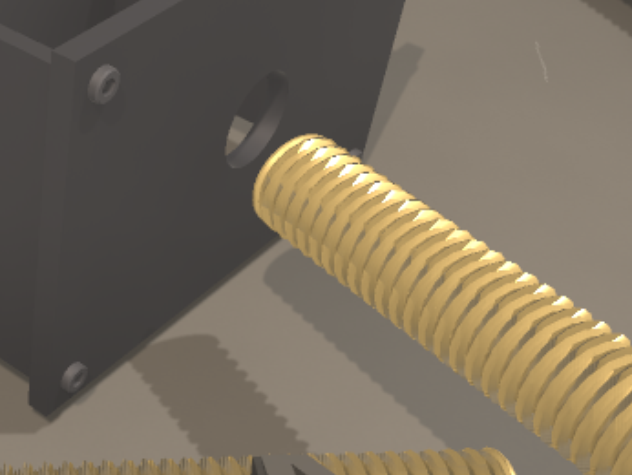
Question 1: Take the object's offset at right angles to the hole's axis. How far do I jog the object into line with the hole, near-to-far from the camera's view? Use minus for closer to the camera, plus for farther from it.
+6.9 mm
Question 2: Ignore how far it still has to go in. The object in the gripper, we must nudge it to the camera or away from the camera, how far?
Away from the camera, 6.9 mm.
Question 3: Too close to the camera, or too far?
Too close.
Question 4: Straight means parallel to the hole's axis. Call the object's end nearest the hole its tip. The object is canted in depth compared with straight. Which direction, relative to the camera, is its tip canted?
Away from the camera
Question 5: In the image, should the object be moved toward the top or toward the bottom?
Top
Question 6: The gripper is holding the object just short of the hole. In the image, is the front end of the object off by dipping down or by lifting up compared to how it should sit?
up
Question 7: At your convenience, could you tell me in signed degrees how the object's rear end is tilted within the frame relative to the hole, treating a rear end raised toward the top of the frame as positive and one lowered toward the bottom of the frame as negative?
-7°
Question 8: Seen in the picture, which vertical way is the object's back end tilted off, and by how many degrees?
Down, 7°
